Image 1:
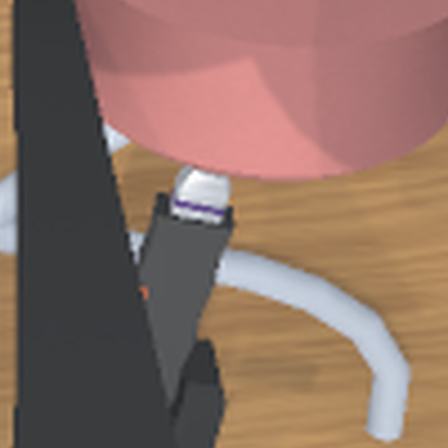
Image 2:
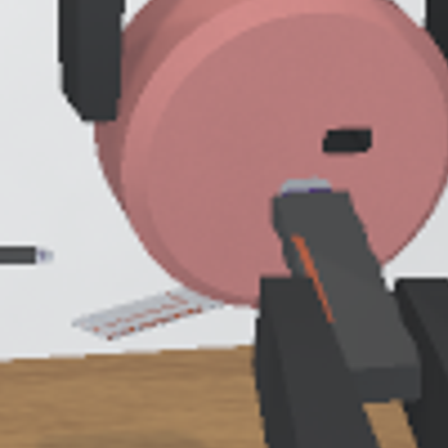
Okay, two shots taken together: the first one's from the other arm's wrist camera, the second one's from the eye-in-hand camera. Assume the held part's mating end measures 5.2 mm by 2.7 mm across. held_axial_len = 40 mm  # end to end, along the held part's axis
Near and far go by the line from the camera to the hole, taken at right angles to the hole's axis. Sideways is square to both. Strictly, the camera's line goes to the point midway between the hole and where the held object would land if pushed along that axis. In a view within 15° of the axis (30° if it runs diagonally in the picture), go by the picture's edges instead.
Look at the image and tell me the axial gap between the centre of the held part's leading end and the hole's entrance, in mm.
10.6 mm
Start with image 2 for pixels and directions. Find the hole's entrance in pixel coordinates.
(347, 141)
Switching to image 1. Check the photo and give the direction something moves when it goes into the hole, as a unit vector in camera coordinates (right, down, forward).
[0.00, -0.84, -0.54]
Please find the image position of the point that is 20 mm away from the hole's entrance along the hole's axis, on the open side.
(285, 244)
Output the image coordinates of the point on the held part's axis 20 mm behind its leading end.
(159, 317)
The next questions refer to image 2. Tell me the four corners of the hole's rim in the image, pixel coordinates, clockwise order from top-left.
(324, 129), (373, 127), (370, 152), (321, 155)
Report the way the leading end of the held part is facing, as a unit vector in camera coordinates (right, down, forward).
[0.00, -0.47, 0.88]
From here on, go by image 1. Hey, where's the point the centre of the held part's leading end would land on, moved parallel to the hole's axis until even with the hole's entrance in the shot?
(219, 81)
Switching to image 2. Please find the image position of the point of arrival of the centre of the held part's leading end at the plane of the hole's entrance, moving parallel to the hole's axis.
(271, 146)
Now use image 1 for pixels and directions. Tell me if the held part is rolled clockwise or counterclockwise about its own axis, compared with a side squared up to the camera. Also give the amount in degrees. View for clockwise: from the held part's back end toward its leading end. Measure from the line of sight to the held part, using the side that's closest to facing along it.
Hard to tell from this view: somewhere between 24° clockwise and 10° counterclockwise. A closer look or another angle would help.
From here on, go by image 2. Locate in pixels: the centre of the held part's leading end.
(302, 186)
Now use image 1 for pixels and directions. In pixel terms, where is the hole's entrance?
(310, 83)
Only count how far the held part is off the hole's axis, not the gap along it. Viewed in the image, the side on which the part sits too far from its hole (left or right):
Left
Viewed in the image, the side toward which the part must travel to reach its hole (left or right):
Right
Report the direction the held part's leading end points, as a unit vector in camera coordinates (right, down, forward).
[0.16, -0.83, -0.54]
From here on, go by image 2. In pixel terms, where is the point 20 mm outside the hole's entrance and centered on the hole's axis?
(414, 218)
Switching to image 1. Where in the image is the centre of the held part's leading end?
(208, 168)
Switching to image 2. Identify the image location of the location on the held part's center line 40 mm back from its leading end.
(377, 382)
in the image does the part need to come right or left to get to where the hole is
right
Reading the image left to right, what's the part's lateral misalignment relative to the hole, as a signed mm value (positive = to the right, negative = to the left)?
-6.7 mm
